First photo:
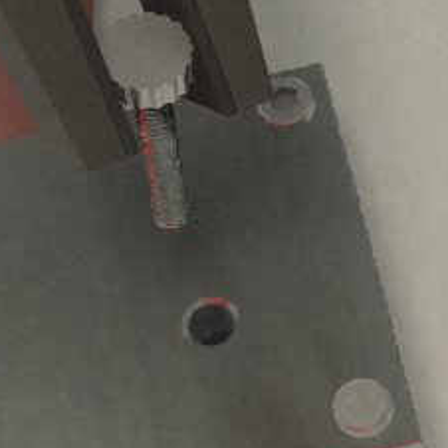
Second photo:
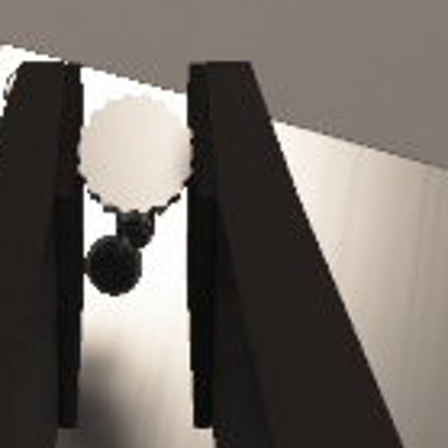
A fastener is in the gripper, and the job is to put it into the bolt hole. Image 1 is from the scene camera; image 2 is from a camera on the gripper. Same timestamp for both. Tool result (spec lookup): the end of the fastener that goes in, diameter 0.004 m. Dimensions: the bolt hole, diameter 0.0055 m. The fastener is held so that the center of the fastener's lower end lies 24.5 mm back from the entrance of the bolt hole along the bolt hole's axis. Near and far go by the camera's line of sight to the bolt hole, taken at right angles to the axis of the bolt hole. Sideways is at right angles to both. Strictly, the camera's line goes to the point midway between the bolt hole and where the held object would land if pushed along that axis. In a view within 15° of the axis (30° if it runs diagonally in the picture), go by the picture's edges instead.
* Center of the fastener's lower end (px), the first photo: [170, 214]
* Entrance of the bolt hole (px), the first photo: [210, 322]
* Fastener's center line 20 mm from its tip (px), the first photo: [154, 112]
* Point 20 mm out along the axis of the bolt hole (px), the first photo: [178, 243]
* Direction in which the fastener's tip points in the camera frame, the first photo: [-0.11, 0.50, 0.86]
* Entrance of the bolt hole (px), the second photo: [114, 264]
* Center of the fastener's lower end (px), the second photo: [135, 230]
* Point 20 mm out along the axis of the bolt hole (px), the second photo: [134, 228]
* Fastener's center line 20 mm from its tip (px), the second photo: [135, 183]
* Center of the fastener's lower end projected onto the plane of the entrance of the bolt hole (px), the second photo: [110, 274]
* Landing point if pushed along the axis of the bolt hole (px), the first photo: [209, 313]
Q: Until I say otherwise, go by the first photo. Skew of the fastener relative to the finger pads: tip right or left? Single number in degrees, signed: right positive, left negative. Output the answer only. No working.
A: 0
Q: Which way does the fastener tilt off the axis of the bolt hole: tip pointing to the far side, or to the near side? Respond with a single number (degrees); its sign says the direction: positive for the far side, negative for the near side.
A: -1
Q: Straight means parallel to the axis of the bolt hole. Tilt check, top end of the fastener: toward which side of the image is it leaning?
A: Right
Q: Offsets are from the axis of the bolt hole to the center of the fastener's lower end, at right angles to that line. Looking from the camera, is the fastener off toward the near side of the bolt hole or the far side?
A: Far side
